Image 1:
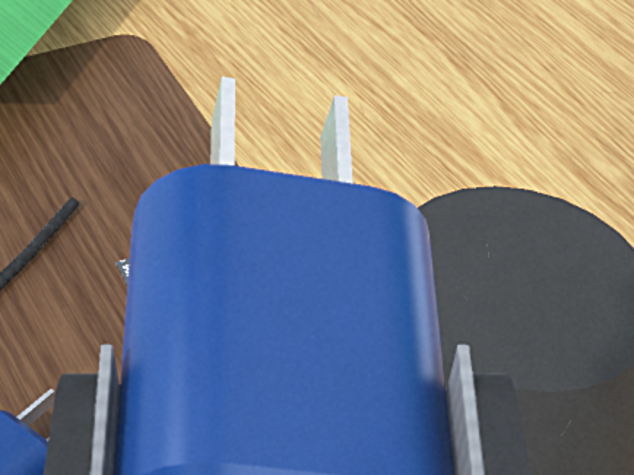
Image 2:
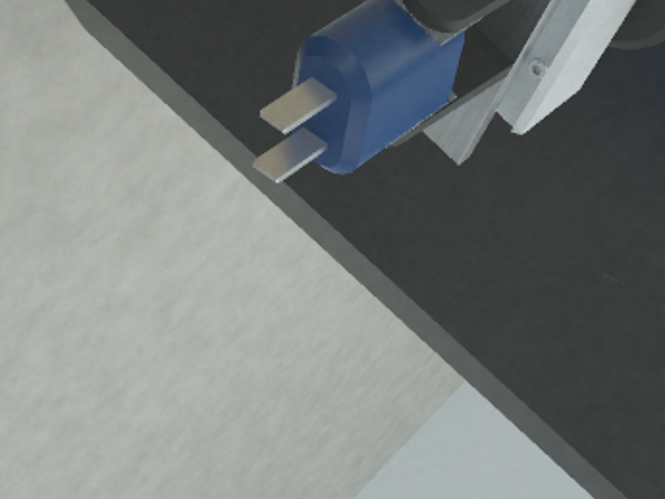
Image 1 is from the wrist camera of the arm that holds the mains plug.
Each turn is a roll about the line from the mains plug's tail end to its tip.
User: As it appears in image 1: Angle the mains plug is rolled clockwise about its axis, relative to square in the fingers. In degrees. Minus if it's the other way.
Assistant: 12
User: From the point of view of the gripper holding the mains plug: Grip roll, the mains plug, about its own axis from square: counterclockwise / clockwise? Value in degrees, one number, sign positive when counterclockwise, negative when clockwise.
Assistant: -12
